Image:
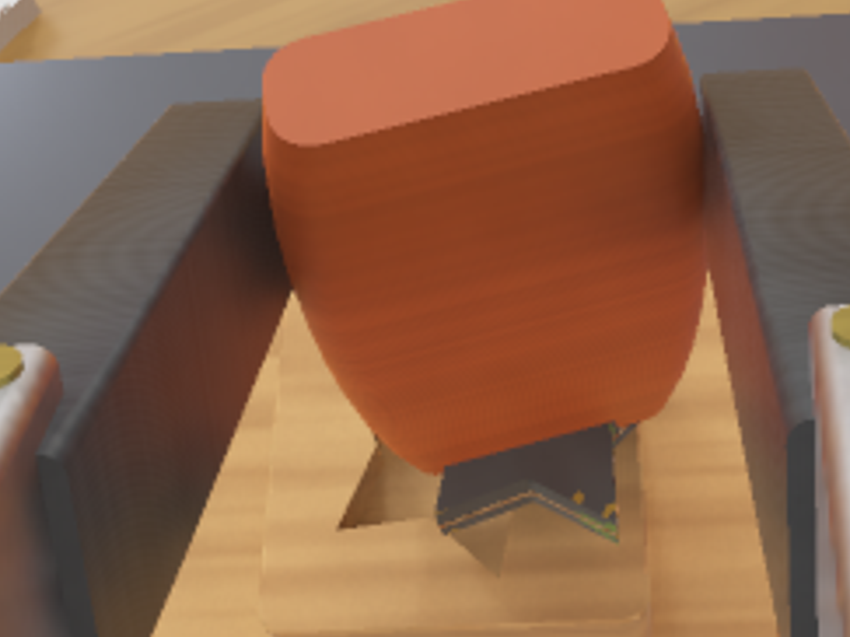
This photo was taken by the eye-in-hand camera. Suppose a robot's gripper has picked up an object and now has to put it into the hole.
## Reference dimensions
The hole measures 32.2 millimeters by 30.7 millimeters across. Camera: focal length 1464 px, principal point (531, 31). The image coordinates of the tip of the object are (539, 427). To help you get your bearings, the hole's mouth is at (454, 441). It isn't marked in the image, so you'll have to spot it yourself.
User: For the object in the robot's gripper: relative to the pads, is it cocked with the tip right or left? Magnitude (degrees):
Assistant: 0 degrees
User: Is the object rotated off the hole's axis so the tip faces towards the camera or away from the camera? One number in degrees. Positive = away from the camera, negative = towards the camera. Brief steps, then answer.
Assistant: If it were straight, the object would be seen about 21° from end-on
It's seen about 21° from end-on
Its upper end leans 21 - 21 = 0°
Answer: 0
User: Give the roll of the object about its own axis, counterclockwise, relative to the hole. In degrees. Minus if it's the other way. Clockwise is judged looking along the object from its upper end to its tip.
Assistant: +13
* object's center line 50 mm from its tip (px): (500, 227)
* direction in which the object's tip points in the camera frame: [0.07, 0.58, 0.81]
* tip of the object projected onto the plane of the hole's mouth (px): (541, 435)
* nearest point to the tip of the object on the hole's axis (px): (451, 432)
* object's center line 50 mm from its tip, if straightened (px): (501, 225)
